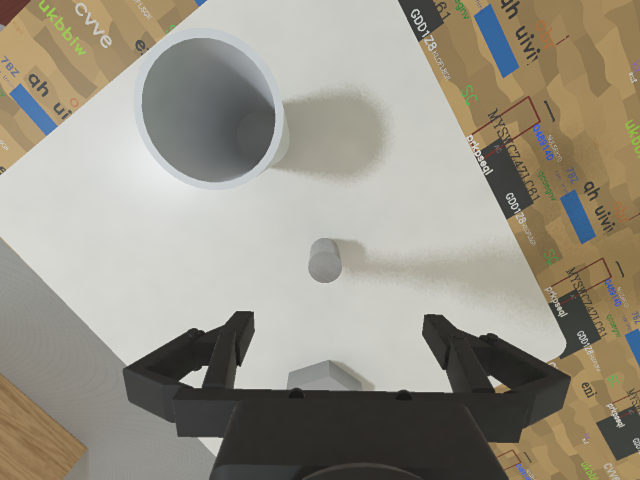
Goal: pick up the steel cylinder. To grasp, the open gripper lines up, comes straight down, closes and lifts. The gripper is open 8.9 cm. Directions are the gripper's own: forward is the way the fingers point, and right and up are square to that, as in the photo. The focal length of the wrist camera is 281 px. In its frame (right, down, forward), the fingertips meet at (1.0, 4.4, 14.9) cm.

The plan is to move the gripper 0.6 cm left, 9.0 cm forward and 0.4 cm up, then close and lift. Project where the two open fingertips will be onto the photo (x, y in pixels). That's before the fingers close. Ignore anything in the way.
(272, 259) and (379, 261)

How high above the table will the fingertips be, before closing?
1.8 cm

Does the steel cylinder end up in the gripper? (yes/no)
yes
